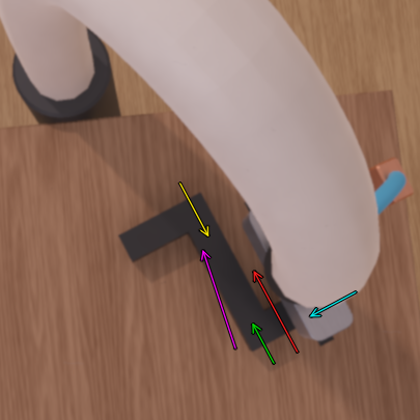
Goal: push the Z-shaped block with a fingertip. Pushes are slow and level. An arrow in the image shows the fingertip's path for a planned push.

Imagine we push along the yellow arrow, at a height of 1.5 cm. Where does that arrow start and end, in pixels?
From [179, 183] to [207, 235]

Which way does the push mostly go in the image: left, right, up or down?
down

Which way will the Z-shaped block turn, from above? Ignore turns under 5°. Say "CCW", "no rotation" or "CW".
no rotation
